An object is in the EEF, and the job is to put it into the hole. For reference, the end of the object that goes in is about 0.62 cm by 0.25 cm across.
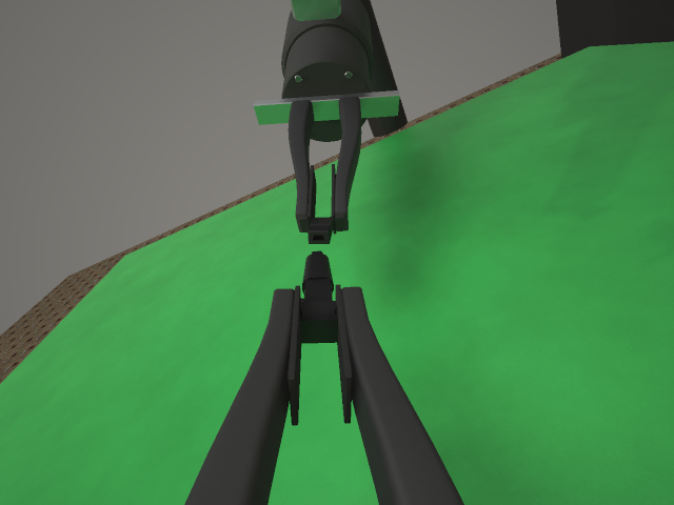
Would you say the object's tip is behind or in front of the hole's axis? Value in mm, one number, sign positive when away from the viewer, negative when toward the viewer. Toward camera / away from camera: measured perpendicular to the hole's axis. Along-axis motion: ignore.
-3.6
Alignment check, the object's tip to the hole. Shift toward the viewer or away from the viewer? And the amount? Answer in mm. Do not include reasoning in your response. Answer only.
away, 3.6 mm
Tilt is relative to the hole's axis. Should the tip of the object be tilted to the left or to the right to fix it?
The tip should be tilted to the right.
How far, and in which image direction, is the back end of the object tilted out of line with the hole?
8.1° to the right
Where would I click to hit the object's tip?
(317, 253)
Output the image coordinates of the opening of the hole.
(318, 237)
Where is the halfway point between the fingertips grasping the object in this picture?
(318, 305)
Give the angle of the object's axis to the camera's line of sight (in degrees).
27.1°
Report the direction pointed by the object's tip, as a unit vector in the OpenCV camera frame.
[-0.04, -0.46, 0.89]
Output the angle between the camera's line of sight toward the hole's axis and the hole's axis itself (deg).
23.2°
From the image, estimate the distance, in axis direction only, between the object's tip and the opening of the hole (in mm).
25.7 mm
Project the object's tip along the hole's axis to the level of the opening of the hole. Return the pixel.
(323, 232)
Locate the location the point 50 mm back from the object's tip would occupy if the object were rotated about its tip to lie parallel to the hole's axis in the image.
(297, 319)
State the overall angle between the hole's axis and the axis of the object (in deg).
8.1°
